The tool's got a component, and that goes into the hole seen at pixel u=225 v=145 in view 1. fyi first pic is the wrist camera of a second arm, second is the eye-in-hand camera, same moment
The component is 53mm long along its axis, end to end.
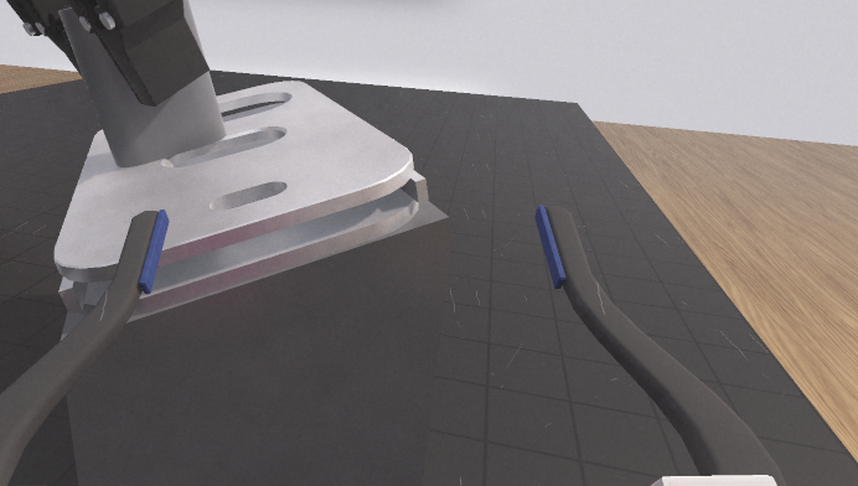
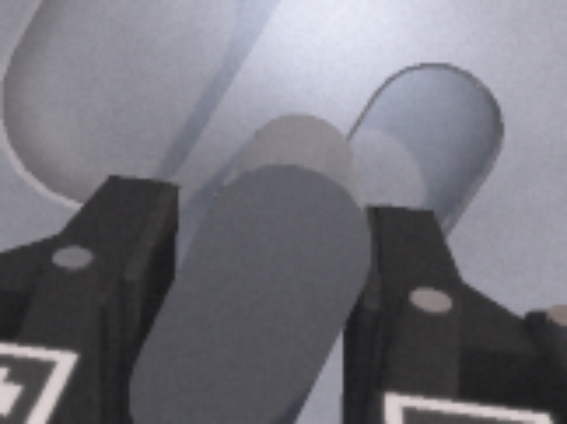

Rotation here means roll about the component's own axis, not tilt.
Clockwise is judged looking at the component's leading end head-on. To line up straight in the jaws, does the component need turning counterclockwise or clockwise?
clockwise
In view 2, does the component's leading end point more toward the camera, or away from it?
away
